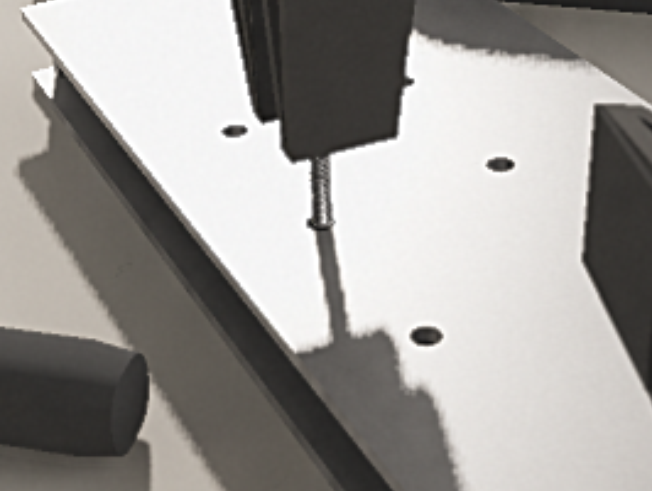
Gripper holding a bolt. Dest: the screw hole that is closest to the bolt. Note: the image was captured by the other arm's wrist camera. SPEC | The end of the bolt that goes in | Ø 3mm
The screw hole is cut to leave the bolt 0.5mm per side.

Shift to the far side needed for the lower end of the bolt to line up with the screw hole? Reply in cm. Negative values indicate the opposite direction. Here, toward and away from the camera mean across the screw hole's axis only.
-0.01
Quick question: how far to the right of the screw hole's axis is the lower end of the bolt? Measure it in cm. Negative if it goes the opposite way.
0.03
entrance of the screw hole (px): [320, 222]
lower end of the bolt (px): [322, 220]
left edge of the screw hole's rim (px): [304, 223]
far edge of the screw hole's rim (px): [319, 214]
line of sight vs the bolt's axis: 54°
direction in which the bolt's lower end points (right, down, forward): [0.05, 0.82, 0.57]
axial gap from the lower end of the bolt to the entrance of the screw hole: 0.02 cm
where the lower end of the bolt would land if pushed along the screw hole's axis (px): [322, 222]
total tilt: 3°
